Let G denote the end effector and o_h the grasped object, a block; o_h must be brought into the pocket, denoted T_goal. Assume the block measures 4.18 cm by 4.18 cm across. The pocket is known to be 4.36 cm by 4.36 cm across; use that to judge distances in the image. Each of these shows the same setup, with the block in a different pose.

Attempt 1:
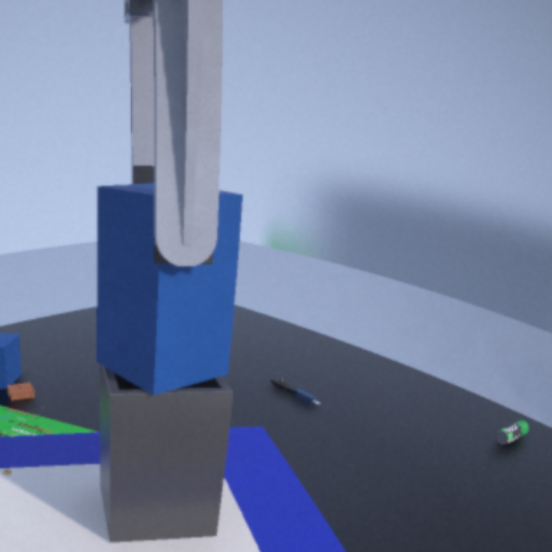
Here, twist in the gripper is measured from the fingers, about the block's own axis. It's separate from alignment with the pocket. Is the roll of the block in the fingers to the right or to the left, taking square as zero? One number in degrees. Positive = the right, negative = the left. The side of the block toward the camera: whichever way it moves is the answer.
+29
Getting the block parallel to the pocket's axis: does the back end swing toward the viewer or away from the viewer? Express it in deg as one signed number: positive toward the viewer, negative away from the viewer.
-2
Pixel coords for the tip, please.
(161, 367)
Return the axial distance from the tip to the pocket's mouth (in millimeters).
1 mm

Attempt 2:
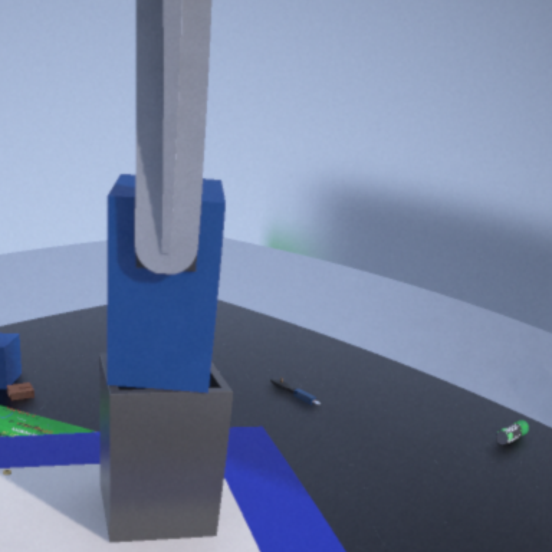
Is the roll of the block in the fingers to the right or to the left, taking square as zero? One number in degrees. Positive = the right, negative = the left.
0
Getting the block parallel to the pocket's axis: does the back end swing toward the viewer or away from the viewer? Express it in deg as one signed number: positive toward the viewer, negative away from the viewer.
-9
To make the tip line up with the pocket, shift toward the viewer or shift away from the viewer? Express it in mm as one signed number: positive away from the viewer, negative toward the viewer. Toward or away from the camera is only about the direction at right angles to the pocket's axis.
+3
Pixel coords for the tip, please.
(160, 364)
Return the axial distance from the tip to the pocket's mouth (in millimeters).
4 mm

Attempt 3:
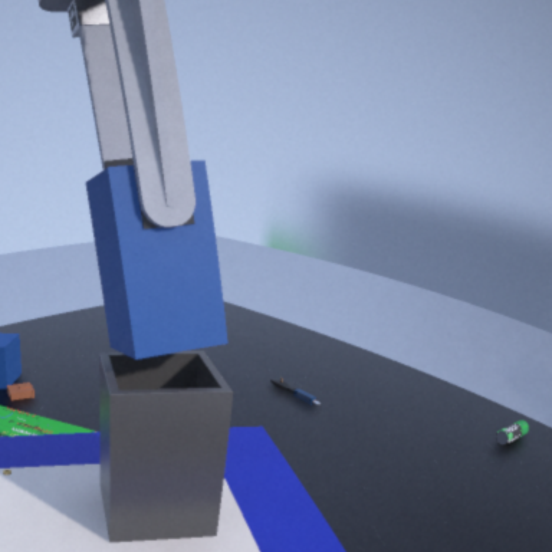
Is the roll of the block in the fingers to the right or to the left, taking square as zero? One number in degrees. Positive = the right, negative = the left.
0
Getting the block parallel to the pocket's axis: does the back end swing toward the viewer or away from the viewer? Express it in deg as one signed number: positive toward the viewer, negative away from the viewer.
+9
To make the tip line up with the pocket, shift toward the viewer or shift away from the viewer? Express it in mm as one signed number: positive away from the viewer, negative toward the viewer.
-7
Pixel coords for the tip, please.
(166, 345)
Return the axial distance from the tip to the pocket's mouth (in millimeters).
9 mm

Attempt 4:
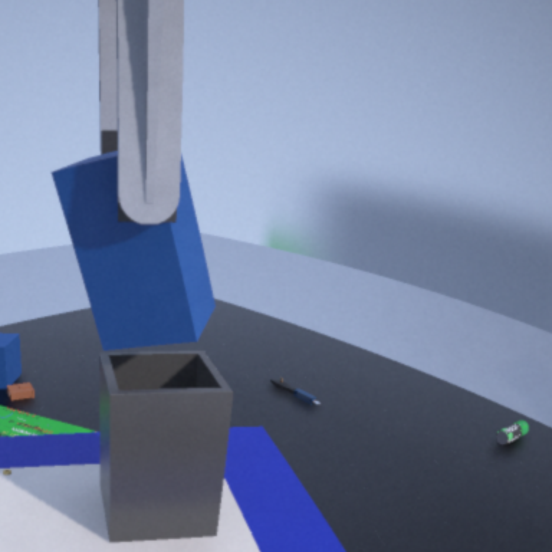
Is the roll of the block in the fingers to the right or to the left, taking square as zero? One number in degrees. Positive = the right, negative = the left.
-27
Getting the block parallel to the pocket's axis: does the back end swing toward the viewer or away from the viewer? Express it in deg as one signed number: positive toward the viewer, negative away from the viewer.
-3
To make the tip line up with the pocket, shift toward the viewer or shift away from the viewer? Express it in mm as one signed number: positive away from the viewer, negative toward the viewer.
-7
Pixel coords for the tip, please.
(161, 327)
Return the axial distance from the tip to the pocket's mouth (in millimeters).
18 mm

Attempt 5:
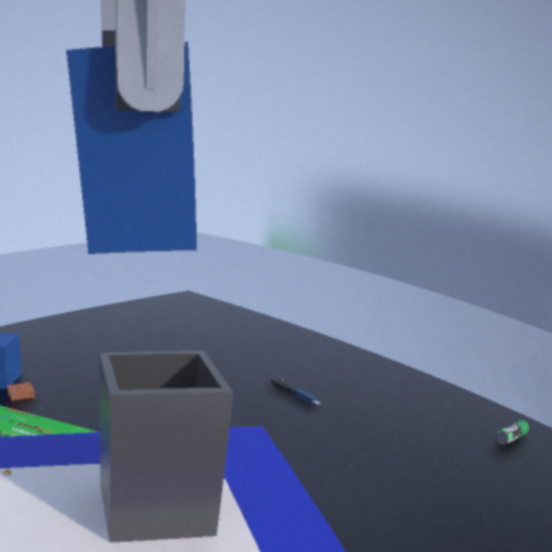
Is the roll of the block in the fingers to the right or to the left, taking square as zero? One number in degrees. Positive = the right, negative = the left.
-11
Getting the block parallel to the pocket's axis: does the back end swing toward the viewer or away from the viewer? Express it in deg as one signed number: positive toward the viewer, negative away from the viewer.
-9
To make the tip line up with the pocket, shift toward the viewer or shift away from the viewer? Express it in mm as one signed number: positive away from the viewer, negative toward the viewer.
+1
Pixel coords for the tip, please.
(144, 236)
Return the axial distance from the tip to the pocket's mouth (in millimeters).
60 mm

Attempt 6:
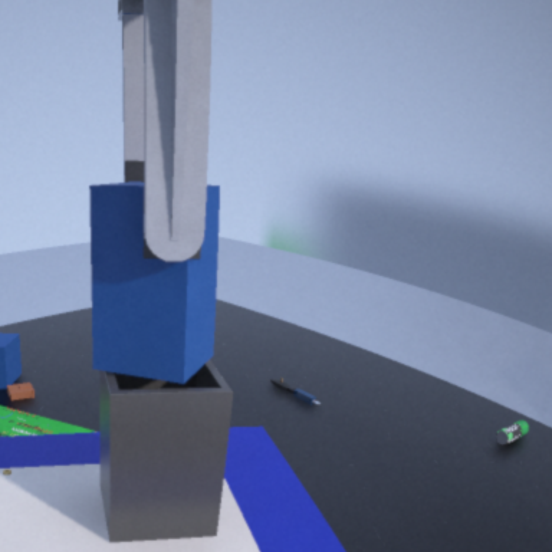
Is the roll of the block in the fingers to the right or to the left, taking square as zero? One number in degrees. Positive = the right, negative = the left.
-32
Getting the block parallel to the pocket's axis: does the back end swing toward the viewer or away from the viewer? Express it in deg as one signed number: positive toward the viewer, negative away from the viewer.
+1
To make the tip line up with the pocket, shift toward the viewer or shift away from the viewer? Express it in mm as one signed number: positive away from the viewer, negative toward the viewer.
-4
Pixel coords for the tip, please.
(155, 361)
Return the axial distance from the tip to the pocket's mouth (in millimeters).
2 mm

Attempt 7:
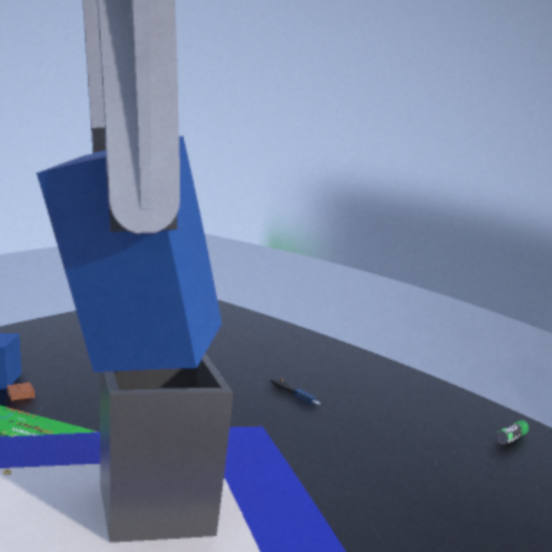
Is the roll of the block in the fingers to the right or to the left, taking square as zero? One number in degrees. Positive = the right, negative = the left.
-29
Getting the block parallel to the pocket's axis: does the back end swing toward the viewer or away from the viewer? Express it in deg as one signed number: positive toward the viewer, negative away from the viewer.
-4
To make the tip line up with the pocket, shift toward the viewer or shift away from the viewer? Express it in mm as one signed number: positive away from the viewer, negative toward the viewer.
+23
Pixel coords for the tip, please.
(160, 346)
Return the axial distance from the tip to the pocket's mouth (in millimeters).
19 mm
